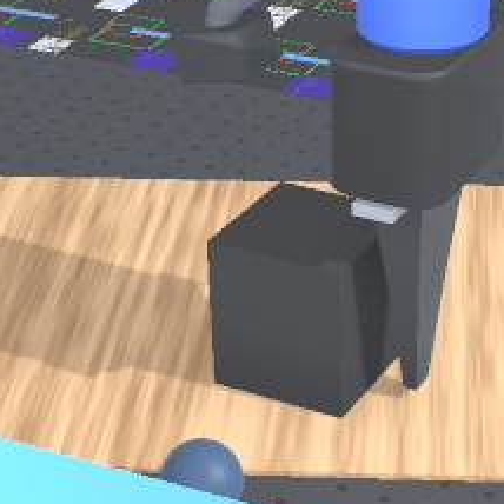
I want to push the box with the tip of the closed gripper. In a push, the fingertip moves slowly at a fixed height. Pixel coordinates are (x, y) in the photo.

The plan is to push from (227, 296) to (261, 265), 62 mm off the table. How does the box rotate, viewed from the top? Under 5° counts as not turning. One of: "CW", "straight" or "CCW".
CW
